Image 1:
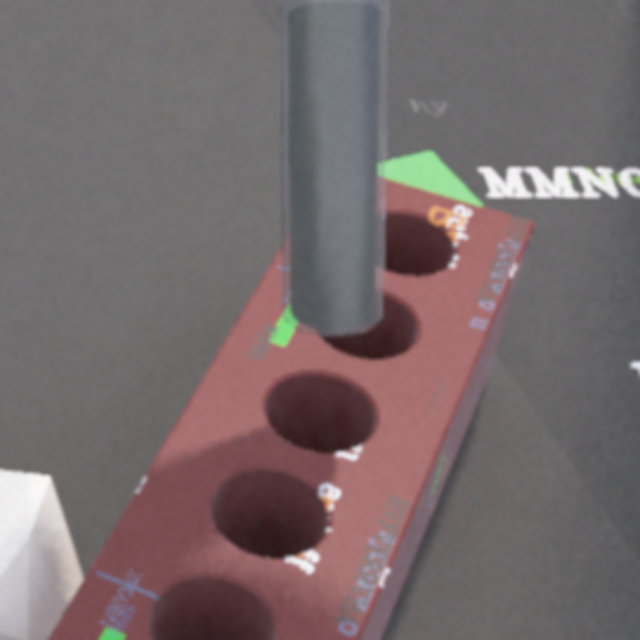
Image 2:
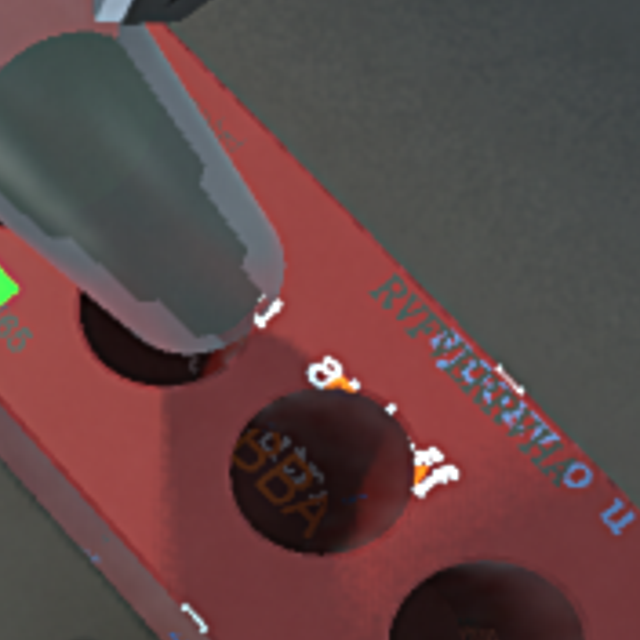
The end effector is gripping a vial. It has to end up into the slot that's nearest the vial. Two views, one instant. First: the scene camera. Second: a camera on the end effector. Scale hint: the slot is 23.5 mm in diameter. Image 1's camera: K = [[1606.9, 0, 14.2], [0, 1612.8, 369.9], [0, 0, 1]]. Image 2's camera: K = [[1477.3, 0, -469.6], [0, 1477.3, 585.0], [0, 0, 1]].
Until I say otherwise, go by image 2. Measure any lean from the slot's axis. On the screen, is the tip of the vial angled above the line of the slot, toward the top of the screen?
No

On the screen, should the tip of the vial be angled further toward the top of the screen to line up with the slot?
Yes

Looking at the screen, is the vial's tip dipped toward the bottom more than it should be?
Yes

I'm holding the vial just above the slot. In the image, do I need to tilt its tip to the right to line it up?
No

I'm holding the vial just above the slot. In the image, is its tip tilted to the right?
Yes

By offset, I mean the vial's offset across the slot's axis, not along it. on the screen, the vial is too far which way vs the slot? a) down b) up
a

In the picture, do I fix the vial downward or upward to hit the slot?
Fix it upward in the picture.

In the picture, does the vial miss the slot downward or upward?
It misses downward in the picture.
